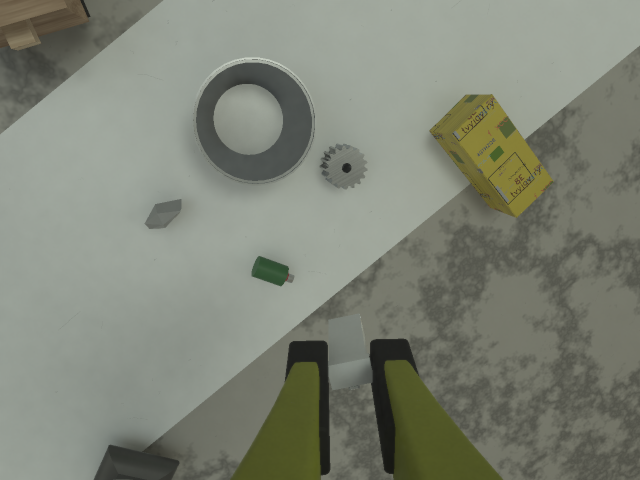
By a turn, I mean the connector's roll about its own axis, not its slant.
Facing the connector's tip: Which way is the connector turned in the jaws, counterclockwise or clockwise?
Clockwise

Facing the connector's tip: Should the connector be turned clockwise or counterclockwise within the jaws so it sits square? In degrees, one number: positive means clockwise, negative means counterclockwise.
-12
